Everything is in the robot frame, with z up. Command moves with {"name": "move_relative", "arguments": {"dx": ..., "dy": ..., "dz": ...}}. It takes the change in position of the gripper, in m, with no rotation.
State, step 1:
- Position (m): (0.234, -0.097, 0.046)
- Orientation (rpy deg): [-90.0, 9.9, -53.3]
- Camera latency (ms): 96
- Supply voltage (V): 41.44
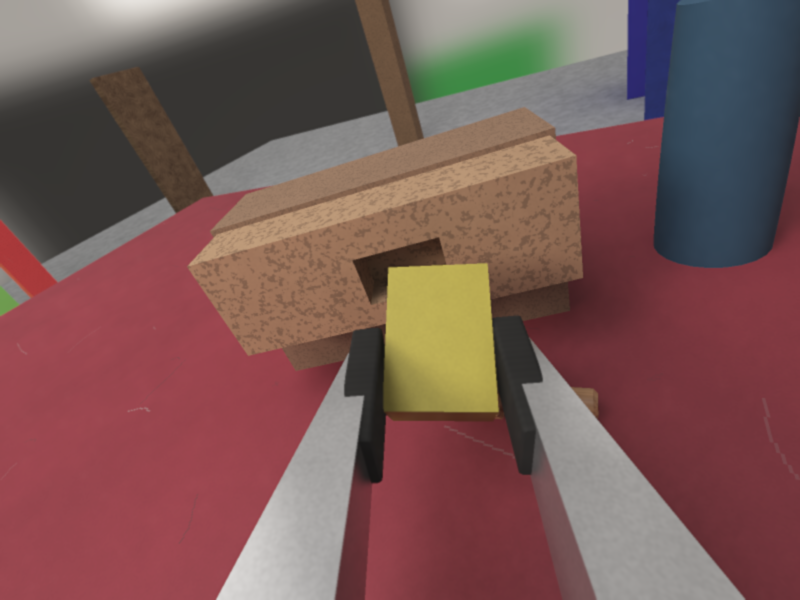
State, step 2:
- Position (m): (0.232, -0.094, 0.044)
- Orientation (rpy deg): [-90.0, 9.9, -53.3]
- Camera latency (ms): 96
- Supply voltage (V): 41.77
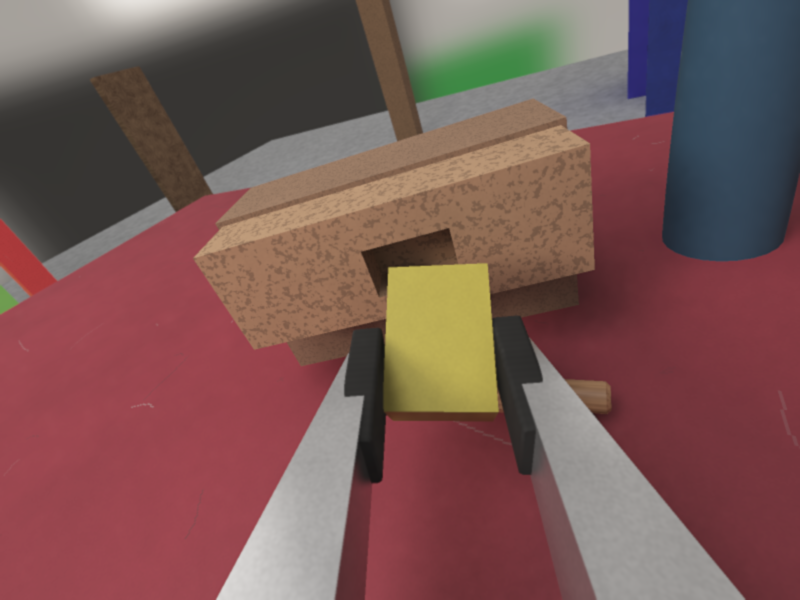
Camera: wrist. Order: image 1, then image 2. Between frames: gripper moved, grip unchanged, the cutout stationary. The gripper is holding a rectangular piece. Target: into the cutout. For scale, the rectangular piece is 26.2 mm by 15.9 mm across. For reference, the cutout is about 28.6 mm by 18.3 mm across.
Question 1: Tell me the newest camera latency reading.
96 ms
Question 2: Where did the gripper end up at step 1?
(0.234, -0.097, 0.046)
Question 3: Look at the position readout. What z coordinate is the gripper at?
0.044 m
